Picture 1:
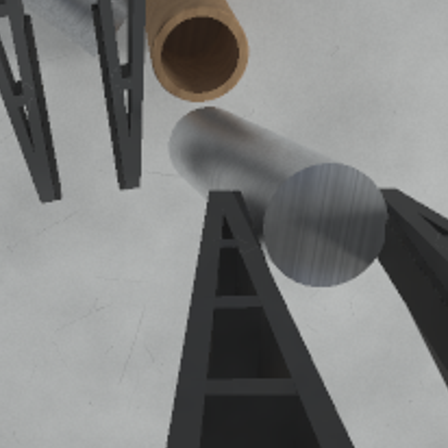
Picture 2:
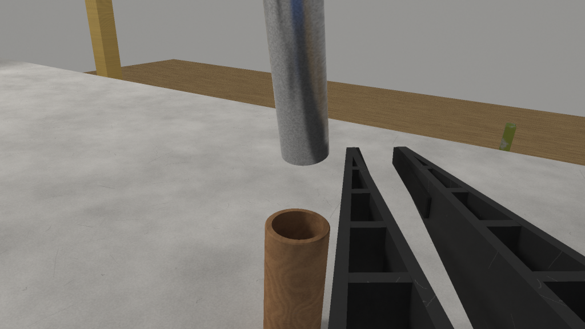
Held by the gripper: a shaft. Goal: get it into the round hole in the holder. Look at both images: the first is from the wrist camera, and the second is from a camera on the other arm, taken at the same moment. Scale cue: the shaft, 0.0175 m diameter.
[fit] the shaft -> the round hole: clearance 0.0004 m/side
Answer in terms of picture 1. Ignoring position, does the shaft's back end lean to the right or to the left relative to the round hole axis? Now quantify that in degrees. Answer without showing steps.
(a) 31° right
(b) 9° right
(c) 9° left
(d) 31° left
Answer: b
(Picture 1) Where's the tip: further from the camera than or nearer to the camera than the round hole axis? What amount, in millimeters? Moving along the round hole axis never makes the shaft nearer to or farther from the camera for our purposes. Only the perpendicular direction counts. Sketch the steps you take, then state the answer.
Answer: Picture 1: tip at (208, 146), round hole at (200, 55)
Picture 2: tip at (305, 152), round hole at (297, 224)
Let g be the gap along the axis, d the offset away from picture 1's camera, and s the offset to the right in picture 1
s ≈ -4.6 mm
In picture 1 it looks 19.1 mm out along the axis: 0.26 g + 0.96 d + 0.04 s = 19.1
In picture 2 it looks 26.0 mm out along the axis: 0.84 g + 0.53 d - 0.12 s = 26.0
Solving: g = 21.3 mm, d = 14.3 mm
Answer: 14.3 mm further
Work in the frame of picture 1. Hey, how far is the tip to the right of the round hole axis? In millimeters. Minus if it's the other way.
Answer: -4.6
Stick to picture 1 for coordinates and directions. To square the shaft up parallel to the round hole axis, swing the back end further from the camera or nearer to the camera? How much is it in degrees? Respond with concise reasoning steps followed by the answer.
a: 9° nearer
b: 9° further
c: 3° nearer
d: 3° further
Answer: Tip at (208, 146)
50 mm back along its center line: (267, 186)
If it were straight, that would be at (236, 243)
The difference has a component of 42.0 px nearer to the camera
At about 5.34 px/mm, that's 42.0 / 5.34 = 7.9 mm
Its back end leans asin(7.9 / 50) = 9° that way, so its tip points further from the camera
Answer: b
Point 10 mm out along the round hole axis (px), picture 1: (204, 66)
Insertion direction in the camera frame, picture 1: [0.01, -0.42, 0.91]
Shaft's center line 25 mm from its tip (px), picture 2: (300, 87)
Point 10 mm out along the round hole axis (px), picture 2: (299, 199)
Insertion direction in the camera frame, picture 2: [-0.04, 0.92, 0.40]
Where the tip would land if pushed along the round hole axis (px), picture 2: (302, 203)
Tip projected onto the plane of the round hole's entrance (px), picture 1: (199, 116)
